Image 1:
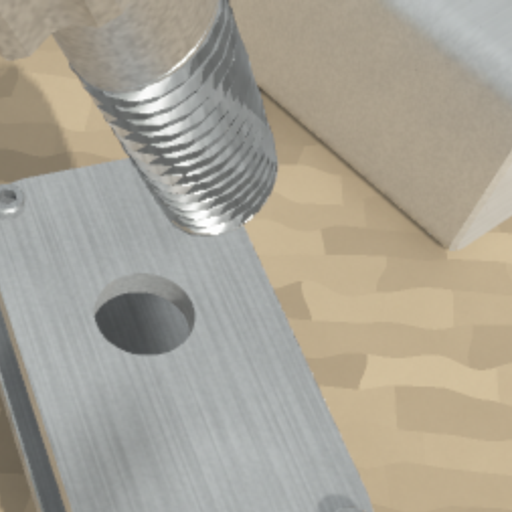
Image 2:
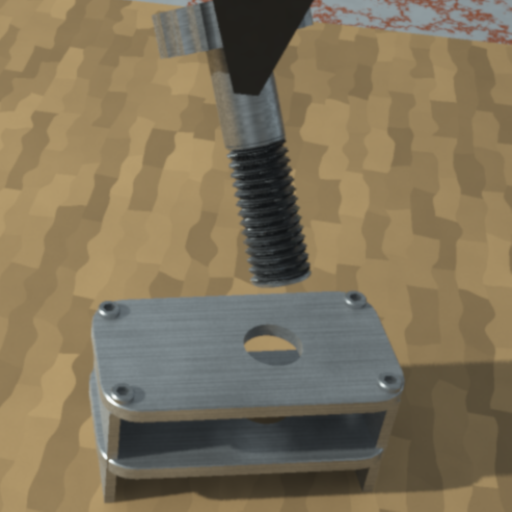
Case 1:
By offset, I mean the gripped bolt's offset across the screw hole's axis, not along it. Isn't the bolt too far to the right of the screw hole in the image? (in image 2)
No
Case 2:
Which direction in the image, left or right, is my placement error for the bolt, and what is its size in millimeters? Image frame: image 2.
Left, 1.0 mm
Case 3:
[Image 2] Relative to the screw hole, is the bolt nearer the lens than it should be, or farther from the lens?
Nearer
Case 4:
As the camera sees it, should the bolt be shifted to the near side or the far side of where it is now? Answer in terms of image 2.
the far side
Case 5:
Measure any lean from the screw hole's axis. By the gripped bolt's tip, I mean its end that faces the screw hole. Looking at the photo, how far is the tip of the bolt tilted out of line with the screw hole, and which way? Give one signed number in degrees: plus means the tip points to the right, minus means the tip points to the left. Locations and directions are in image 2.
20°
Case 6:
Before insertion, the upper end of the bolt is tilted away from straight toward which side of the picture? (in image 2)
Left
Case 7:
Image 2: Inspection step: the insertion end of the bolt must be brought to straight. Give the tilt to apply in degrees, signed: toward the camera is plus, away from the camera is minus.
-25°
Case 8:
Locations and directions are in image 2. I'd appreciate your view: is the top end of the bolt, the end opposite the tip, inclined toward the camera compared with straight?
No
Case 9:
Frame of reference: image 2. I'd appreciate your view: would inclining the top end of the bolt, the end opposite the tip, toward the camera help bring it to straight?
Yes
